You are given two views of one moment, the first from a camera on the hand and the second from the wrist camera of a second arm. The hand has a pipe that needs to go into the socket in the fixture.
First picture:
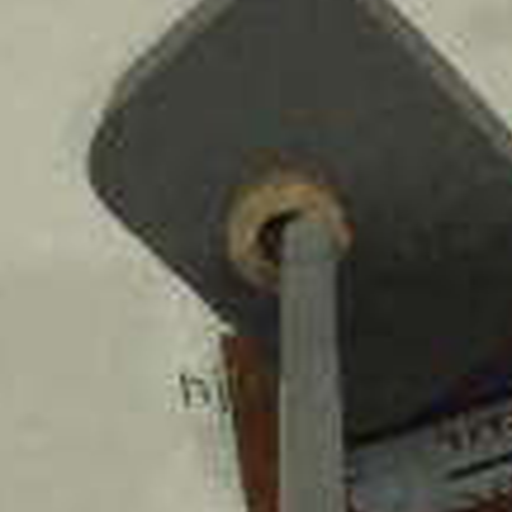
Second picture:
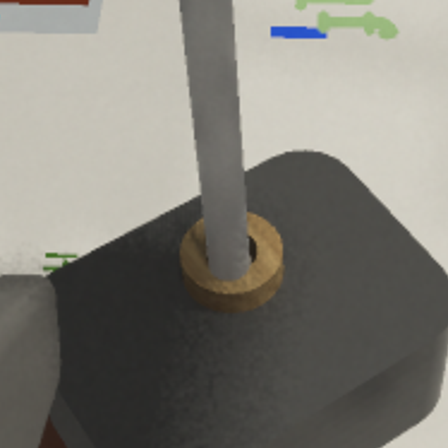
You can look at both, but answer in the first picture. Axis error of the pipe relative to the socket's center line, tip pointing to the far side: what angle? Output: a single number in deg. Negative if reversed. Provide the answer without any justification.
0

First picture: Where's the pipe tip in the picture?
(307, 238)

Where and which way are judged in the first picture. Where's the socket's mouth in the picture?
(287, 239)

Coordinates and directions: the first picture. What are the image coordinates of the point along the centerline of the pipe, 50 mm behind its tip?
(310, 397)

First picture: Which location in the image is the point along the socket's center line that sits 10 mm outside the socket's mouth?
(286, 265)

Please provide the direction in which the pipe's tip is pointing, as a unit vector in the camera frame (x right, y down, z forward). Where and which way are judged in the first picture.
[-0.01, -0.58, 0.82]

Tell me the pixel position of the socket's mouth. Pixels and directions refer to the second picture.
(231, 250)

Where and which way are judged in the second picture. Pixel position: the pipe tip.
(229, 263)

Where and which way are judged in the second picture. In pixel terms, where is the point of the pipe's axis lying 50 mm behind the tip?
(208, 33)

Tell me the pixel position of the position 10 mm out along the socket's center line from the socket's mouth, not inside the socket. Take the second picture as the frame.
(228, 211)

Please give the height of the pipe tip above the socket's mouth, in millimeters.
0.2 mm

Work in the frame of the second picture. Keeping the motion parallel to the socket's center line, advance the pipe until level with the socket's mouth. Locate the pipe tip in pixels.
(229, 264)

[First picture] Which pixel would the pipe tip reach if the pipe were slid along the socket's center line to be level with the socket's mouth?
(307, 238)
